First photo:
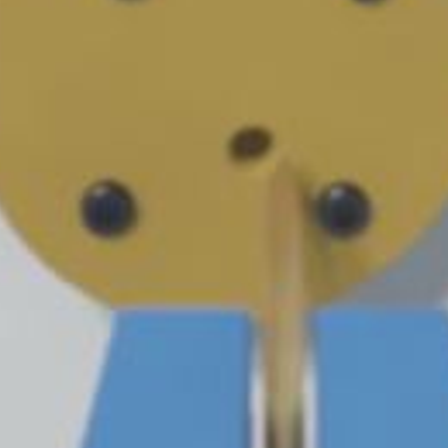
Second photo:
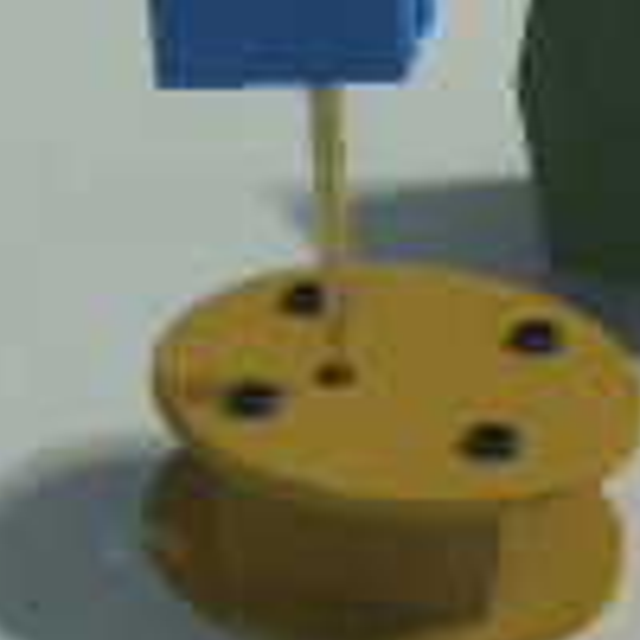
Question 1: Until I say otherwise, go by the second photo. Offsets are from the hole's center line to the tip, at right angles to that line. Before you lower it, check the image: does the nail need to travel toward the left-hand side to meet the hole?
Yes
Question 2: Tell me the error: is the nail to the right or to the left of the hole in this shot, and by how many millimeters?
To the right, 0.7 millimeters
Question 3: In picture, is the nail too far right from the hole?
Yes
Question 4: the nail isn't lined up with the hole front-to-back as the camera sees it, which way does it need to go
back, away from the camera
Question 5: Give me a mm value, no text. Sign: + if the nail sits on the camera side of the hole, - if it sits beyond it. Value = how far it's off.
2.3
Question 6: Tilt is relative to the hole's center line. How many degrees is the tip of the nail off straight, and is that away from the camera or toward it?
10°, toward the camera
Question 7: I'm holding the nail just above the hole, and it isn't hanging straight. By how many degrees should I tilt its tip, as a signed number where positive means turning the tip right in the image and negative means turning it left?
-8°
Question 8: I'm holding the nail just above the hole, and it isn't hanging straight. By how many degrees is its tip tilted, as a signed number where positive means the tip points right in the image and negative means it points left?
8°
